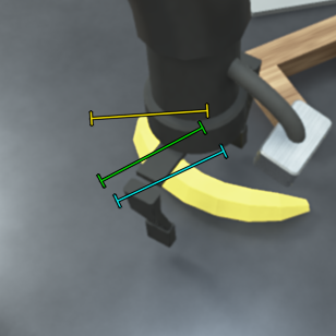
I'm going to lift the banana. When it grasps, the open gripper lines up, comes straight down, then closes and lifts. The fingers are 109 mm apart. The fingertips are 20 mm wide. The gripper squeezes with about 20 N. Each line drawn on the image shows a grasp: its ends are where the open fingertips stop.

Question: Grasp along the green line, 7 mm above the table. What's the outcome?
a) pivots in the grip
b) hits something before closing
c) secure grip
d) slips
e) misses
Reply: c
